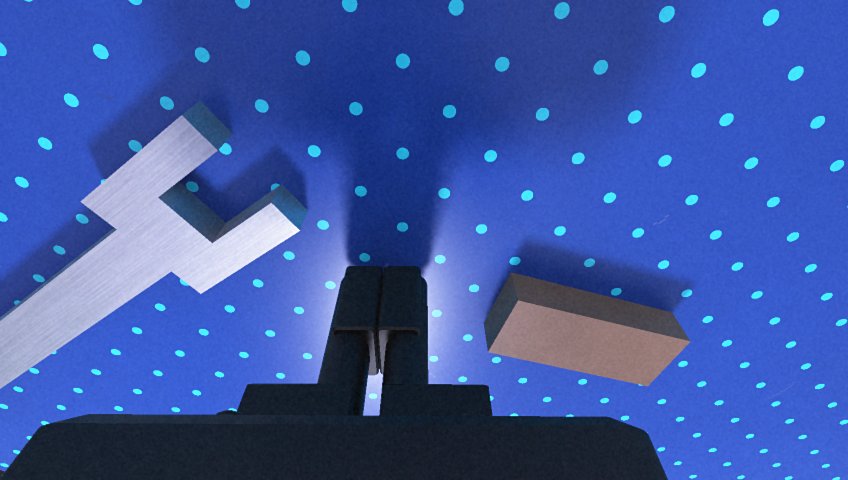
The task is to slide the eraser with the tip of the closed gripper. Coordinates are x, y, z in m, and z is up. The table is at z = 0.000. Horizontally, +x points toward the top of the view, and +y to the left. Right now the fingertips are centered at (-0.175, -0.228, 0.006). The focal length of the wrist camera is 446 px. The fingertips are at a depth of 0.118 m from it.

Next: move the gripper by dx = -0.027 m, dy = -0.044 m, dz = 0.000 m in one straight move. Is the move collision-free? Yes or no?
No

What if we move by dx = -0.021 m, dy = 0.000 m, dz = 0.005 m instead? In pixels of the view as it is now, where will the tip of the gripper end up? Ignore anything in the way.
(387, 356)
